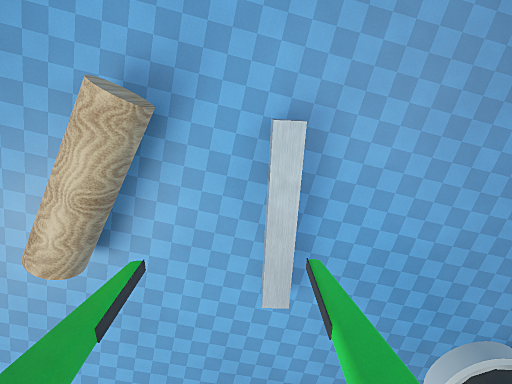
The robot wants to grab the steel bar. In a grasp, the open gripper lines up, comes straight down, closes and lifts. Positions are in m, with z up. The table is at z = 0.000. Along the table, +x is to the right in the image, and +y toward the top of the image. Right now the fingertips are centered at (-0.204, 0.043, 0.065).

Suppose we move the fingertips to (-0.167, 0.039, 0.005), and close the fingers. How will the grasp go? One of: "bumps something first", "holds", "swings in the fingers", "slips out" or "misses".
holds

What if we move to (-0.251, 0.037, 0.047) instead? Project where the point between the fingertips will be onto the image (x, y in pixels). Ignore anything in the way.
(144, 255)

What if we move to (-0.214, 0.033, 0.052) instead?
(210, 267)

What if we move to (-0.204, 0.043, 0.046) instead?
(229, 244)

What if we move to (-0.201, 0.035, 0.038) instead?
(235, 250)
